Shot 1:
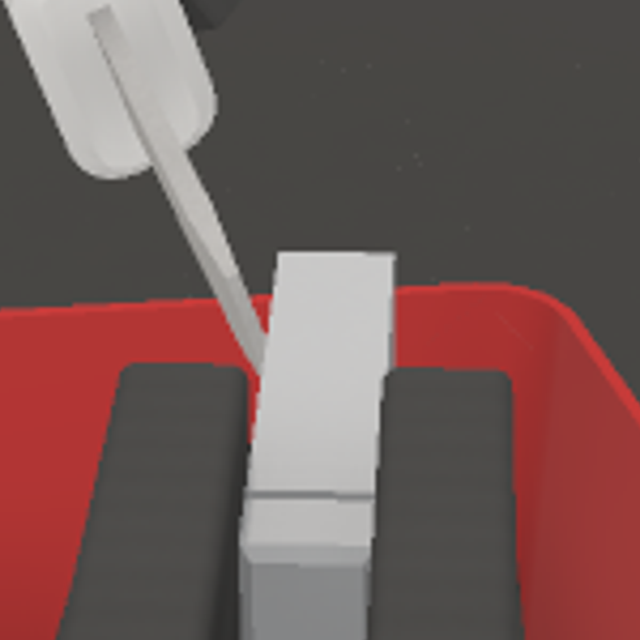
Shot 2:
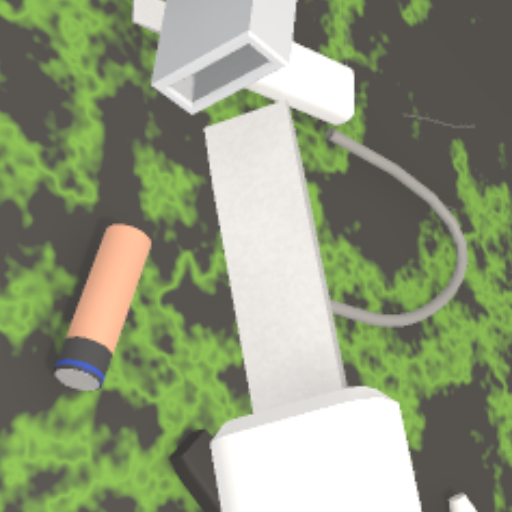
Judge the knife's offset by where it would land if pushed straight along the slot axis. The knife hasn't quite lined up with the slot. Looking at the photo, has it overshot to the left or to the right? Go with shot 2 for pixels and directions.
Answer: It has overshot to the right.
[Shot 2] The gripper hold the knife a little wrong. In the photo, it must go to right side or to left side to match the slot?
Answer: Left side
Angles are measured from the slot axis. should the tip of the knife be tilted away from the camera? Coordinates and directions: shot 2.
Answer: yes
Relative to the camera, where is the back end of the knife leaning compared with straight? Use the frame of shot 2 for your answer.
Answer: Away from the camera
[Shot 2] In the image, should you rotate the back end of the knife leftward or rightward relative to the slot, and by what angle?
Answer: Leftward, 17°
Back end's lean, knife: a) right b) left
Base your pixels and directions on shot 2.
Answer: a
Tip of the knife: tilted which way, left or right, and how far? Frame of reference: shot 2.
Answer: 17° to the left
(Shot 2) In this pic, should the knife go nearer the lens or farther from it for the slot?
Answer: Nearer
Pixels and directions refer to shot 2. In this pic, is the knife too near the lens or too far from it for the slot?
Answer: Too far
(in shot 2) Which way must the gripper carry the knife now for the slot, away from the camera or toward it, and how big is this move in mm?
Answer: Toward the camera, 3.7 mm.
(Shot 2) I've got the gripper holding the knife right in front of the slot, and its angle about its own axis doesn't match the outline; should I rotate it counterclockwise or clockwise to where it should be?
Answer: Rotate it 17° counterclockwise.
